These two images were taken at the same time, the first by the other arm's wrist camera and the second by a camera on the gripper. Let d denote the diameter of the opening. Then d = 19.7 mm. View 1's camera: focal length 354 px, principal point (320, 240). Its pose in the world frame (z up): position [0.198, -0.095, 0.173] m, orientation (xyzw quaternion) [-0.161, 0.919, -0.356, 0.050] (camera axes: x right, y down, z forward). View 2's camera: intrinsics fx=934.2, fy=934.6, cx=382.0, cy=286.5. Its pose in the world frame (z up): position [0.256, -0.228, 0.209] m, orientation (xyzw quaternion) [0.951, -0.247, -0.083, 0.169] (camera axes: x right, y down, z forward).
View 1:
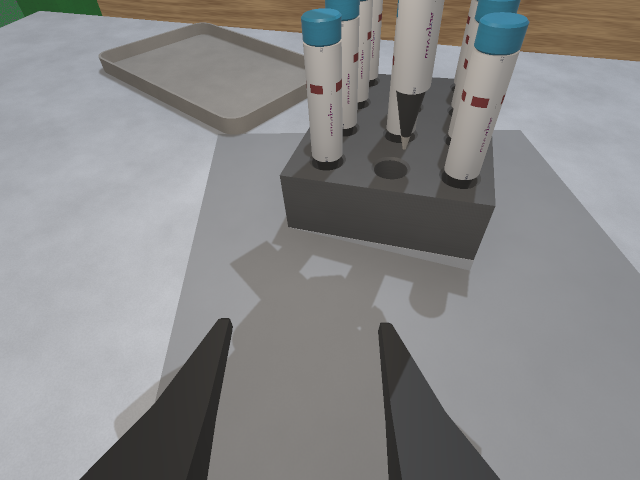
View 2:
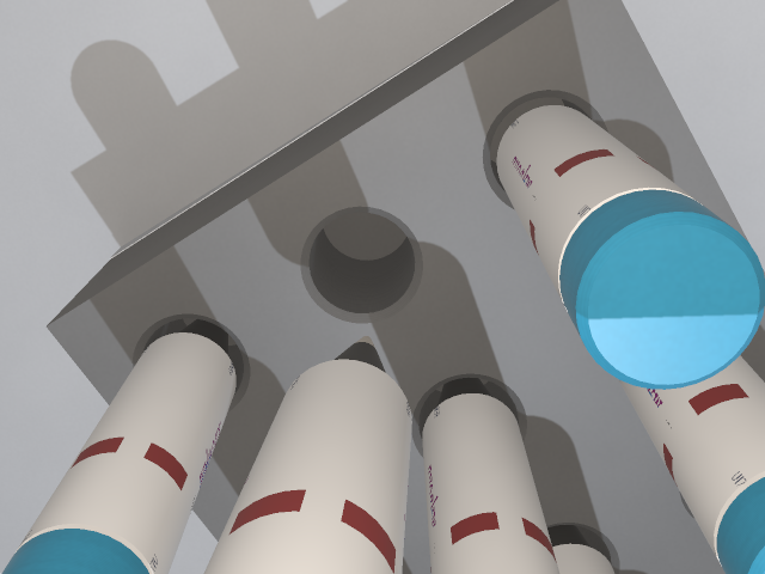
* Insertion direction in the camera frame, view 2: [0.01, -0.32, 0.95]
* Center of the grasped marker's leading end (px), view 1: (404, 148)
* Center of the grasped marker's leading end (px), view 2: (366, 340)
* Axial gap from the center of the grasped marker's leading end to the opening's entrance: 7 mm
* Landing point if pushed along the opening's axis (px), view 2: (367, 326)
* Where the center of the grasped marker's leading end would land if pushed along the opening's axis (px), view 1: (402, 158)

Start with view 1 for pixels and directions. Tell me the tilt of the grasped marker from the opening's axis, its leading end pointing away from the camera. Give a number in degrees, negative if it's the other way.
6.0

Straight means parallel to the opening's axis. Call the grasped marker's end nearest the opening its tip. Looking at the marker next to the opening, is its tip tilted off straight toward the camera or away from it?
Its tip is tilted off away from the camera.

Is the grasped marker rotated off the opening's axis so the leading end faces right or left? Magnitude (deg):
Right, 1.0 degrees
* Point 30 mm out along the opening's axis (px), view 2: (356, 325)
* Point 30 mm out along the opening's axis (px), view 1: (395, 120)
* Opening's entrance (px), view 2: (361, 266)
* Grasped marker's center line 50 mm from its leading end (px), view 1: (414, 64)
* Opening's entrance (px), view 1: (390, 167)

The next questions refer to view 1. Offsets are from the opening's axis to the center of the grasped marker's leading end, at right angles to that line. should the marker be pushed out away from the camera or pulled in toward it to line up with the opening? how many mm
pulled in toward the camera, 10 mm
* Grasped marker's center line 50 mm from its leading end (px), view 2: (338, 452)

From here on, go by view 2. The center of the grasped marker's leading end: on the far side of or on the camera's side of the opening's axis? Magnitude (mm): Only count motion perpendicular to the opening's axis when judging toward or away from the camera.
Far side, 12 mm

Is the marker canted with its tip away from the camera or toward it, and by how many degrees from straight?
Tip away from the camera, 5.1°

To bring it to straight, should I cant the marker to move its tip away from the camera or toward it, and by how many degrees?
Tip toward the camera, 5.1°

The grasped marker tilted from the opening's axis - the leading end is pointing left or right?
Right

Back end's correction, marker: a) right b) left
a
